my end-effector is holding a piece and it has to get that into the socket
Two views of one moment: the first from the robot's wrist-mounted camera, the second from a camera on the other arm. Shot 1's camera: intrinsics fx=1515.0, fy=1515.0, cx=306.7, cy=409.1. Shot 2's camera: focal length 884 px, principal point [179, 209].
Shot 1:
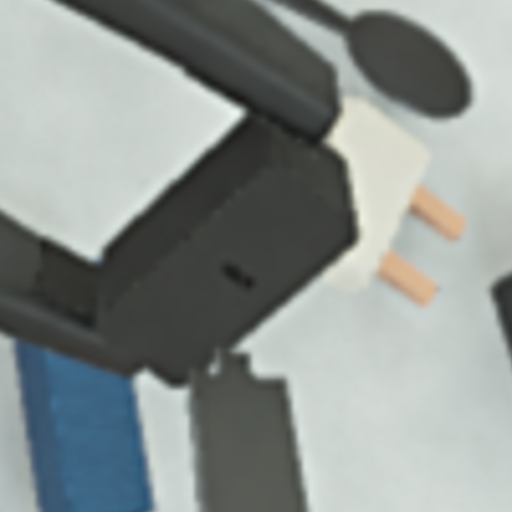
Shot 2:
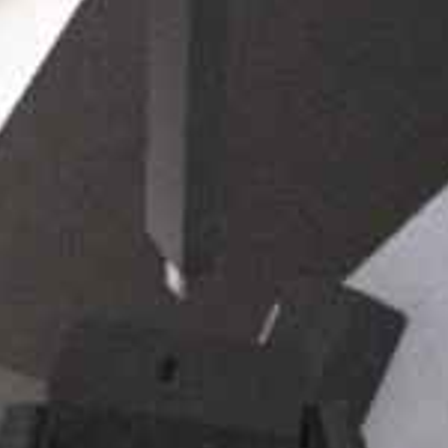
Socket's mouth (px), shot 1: [237, 276]
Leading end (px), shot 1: [232, 353]
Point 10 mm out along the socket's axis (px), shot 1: [239, 326]
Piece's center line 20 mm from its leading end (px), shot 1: [249, 483]
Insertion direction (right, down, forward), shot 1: [-0.06, -0.62, 0.78]
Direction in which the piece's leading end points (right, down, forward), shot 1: [-0.12, -0.67, 0.74]
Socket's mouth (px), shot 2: [167, 368]
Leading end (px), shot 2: [178, 289]
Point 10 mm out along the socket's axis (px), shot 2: [167, 311]
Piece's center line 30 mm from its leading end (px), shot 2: [185, 48]
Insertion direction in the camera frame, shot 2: [-0.01, 0.80, 0.60]
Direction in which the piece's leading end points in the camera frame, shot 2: [-0.02, 0.84, 0.54]
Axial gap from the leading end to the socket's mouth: 13.7 mm
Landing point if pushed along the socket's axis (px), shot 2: [178, 369]
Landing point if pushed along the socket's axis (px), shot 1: [229, 283]
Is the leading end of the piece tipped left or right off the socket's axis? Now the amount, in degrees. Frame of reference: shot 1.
Left, 3 degrees
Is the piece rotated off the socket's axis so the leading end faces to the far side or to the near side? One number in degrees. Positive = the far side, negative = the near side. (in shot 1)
-4
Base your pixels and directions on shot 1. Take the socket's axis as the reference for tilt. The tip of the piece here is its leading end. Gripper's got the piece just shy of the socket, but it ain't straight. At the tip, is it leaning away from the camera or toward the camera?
Toward
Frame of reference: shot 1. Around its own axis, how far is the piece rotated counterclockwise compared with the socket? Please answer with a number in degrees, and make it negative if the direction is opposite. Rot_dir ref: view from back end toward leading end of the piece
34
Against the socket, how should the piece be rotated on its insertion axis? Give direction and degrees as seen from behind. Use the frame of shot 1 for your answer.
Clockwise 34°
